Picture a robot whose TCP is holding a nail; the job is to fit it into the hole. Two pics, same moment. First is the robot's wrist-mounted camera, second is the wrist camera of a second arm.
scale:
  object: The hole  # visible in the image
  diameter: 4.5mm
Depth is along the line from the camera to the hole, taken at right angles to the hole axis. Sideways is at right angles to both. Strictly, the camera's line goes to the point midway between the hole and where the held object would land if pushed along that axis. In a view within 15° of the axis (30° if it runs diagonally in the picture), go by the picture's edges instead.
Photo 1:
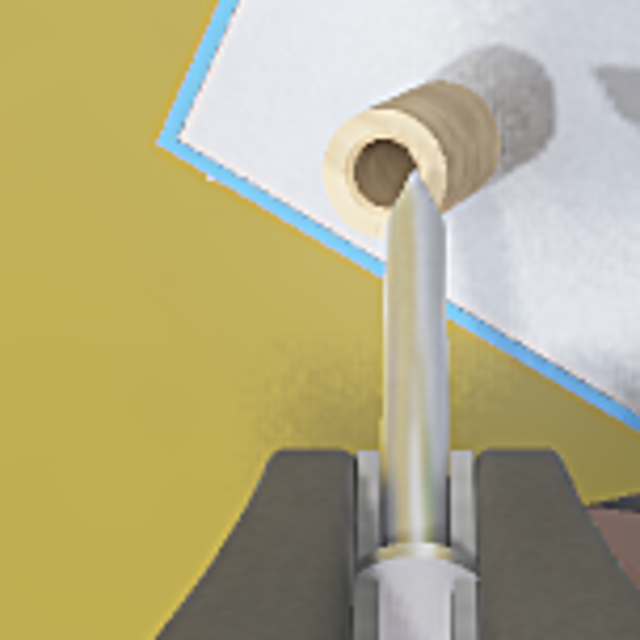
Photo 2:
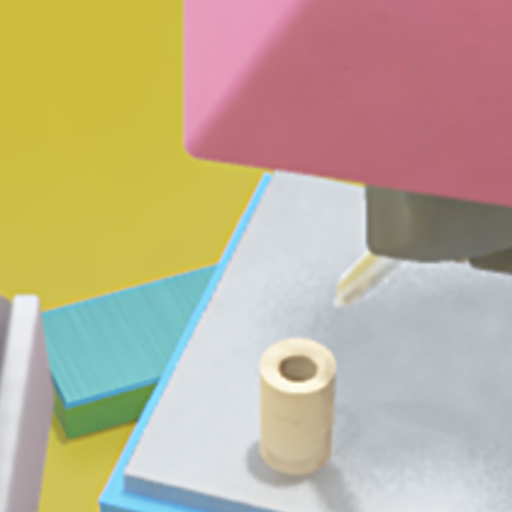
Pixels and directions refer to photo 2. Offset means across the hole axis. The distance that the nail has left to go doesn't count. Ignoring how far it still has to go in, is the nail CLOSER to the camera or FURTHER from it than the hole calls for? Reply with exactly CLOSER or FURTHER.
FURTHER
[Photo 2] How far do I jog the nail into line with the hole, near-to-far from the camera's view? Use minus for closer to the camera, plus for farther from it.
-2.4 mm
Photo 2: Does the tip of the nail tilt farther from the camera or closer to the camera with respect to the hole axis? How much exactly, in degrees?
farther, 24 degrees
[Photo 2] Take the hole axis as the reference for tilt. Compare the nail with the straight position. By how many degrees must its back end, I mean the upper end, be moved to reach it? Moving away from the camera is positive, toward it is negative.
+24°
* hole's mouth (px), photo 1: [383, 174]
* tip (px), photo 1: [415, 174]
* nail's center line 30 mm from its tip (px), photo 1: [415, 516]
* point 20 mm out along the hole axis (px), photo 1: [278, 233]
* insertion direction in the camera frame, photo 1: [0.29, -0.34, 0.89]
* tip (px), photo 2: [336, 304]
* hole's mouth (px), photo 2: [298, 365]
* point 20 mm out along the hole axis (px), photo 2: [301, 232]
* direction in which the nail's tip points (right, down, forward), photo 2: [-0.39, 0.29, 0.87]
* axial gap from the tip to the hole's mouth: 7.4 mm
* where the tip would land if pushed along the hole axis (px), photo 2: [334, 352]
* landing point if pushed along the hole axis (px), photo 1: [449, 154]
